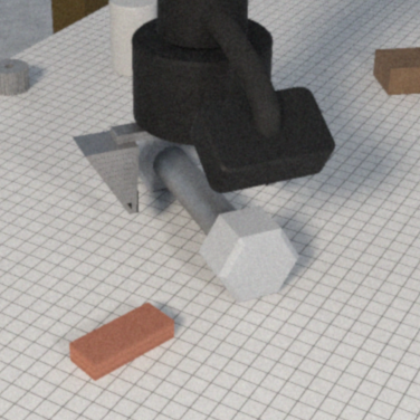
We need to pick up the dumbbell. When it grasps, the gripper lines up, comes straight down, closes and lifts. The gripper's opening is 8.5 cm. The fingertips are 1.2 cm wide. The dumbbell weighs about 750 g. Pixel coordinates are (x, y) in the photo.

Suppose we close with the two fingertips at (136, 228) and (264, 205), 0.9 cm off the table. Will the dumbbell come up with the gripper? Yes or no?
Yes
